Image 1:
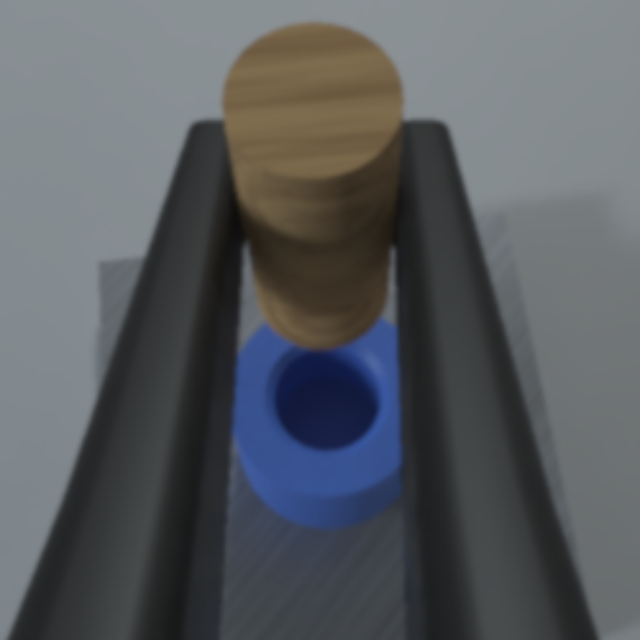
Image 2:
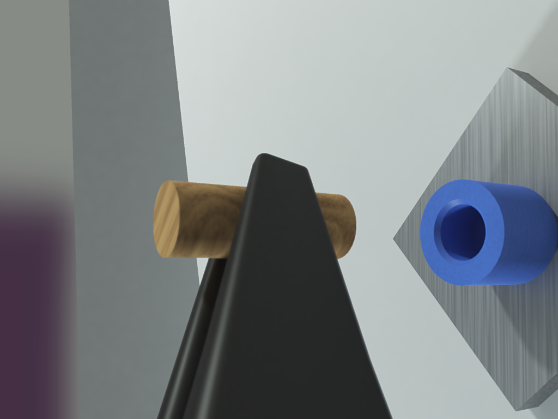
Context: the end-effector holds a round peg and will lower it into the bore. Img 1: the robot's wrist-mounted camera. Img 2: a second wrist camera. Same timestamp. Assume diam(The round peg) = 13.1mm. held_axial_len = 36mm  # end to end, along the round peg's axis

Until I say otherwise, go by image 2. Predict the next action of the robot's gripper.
It's lined up and straight, so guide it straight in.
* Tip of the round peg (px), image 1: (322, 286)
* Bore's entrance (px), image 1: (327, 395)
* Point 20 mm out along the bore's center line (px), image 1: (324, 341)
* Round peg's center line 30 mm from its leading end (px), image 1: (315, 137)
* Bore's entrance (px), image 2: (458, 232)
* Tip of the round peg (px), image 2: (335, 226)
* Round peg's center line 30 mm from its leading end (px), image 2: (197, 220)
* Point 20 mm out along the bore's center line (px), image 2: (395, 229)
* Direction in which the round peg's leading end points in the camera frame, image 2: [0.86, 0.05, 0.51]
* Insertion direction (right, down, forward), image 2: [0.86, 0.05, 0.51]
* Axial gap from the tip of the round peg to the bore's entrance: 36 mm
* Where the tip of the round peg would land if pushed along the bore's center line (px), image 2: (459, 232)
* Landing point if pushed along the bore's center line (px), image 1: (327, 396)
